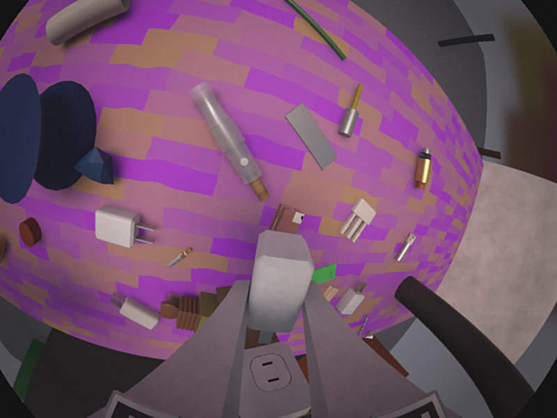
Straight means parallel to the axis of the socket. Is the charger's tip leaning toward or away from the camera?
It's leaning toward the camera.

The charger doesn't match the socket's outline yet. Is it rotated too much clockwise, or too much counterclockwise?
It's rotated too much clockwise.

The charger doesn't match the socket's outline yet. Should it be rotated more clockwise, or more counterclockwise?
It should be rotated more counterclockwise.

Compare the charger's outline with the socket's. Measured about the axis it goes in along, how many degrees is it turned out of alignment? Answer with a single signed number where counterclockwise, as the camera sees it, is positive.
-18 degrees

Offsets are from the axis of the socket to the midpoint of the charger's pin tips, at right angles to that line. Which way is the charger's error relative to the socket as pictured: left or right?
Left

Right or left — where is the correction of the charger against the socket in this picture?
Right

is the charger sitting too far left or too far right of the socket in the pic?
too far left

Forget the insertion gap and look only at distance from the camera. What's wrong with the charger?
Too far from the camera.

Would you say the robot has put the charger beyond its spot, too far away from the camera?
Yes

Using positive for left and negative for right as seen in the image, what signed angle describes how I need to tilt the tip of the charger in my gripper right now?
-9°

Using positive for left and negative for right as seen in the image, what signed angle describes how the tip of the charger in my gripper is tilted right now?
9°
